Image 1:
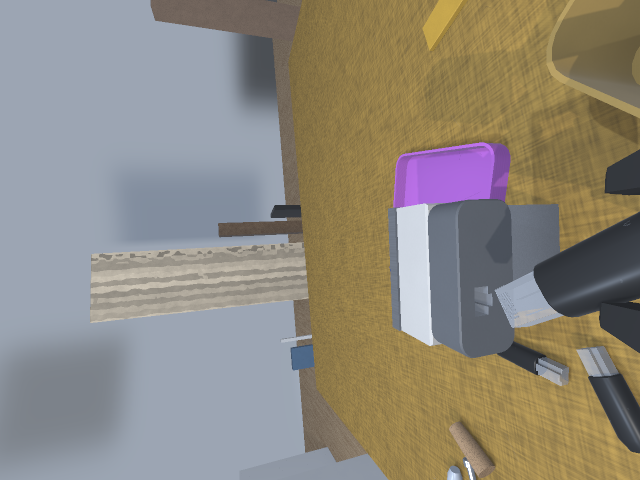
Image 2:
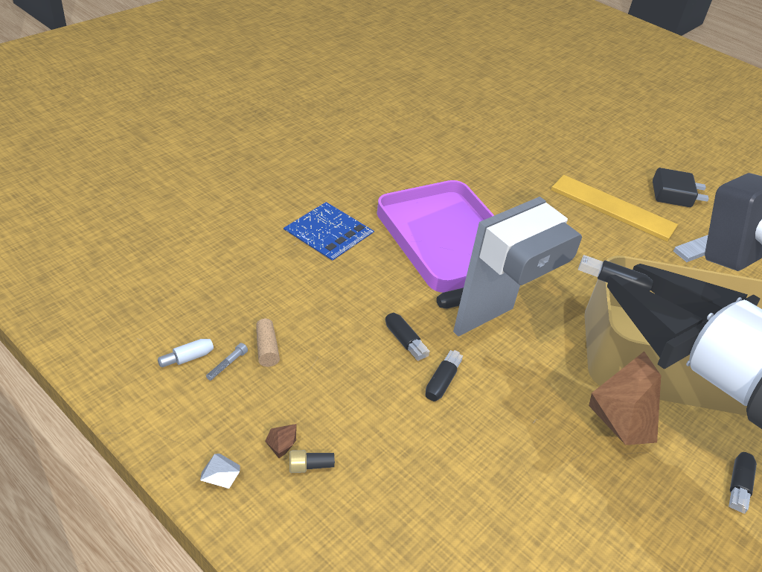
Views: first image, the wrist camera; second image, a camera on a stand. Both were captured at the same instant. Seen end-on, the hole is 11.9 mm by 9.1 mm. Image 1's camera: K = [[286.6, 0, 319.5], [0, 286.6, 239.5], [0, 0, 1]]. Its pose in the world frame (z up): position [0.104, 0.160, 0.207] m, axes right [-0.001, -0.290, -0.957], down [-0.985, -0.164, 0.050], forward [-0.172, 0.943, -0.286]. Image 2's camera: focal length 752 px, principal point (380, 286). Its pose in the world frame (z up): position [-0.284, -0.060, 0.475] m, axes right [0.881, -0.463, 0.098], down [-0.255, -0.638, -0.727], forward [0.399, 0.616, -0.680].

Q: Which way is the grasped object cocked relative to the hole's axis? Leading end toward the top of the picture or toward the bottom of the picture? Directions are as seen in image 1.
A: Down
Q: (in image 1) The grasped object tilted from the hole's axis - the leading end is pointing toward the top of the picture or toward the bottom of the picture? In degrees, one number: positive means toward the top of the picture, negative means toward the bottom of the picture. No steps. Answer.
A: -30.8
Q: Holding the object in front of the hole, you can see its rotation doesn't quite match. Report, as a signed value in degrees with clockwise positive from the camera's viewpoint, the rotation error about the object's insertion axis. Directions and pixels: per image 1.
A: +4.7 degrees
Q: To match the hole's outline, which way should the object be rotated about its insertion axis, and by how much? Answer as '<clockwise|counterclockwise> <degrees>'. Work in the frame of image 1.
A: counterclockwise 4.7
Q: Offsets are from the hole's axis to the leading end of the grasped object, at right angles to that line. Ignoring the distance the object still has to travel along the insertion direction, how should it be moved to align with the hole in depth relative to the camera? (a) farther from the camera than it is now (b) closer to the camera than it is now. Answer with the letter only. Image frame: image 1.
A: a
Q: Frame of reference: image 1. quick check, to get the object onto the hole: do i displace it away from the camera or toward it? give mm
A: away from the camera, 17.5 mm
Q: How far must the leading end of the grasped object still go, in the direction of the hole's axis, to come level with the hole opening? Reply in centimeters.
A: 2.70 cm
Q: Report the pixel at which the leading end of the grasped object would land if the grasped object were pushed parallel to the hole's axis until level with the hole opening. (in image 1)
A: (447, 292)
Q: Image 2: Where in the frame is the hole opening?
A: (543, 260)
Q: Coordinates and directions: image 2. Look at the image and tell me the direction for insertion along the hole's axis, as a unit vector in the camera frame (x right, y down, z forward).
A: [-0.59, -0.59, 0.55]
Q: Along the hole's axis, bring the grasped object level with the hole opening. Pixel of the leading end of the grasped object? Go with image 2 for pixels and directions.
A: (554, 241)
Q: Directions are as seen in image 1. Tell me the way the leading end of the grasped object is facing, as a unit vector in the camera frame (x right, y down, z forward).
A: [-0.26, 0.52, 0.81]
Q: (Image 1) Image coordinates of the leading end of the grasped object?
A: (510, 308)
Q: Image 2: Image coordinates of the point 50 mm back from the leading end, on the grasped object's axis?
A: (647, 286)
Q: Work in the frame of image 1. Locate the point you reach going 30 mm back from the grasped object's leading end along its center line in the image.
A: (620, 263)
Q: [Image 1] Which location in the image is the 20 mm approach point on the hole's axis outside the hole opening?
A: (529, 313)
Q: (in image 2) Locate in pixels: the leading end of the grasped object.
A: (580, 262)
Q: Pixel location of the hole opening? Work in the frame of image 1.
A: (481, 301)
